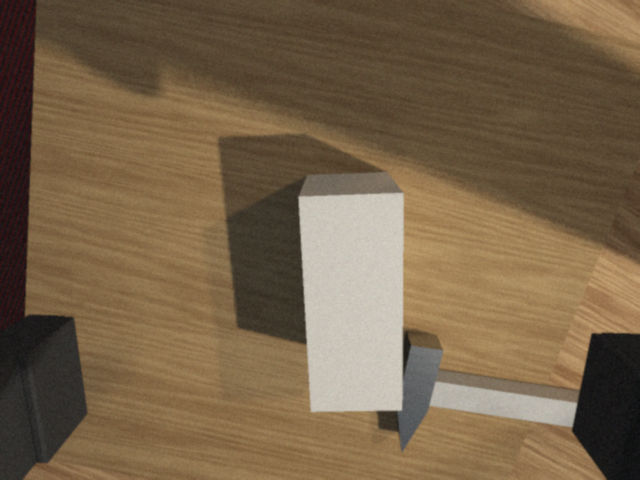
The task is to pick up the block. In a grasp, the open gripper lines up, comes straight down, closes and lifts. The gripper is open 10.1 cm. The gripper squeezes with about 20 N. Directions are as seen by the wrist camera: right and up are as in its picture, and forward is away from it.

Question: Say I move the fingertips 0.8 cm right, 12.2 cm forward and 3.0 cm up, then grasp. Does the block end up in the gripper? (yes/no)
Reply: no

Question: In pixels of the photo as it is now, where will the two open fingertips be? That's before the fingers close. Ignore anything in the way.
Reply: (233, 232) and (450, 237)
